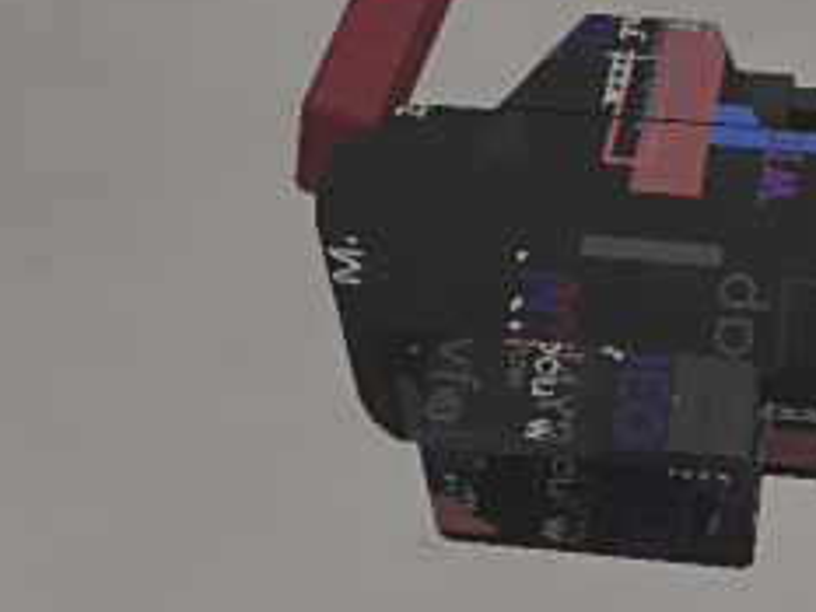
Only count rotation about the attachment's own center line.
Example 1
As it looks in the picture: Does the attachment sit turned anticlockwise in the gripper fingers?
Yes
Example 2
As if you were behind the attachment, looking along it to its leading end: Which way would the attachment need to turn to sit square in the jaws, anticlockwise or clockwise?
Anticlockwise
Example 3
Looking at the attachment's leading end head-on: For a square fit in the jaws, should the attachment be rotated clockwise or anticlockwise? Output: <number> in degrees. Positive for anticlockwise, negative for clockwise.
-11
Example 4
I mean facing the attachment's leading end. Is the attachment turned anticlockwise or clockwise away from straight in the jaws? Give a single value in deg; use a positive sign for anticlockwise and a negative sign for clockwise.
+11
